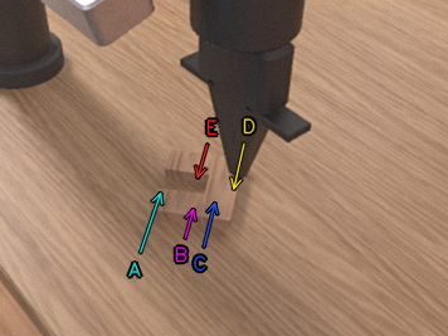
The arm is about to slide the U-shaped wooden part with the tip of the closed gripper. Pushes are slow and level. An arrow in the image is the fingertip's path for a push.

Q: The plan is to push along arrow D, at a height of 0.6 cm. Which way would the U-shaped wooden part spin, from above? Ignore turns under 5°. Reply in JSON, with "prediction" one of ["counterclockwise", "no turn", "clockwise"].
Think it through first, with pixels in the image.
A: The push goes from [244, 143] to [233, 188].
In the image, it goes mostly down.
The center of mass is at [202, 188].
The push's line passes right of the center of mass.
Pushing down, right of the center of mass, turns it clockwise.
Answer: {"prediction": "clockwise"}
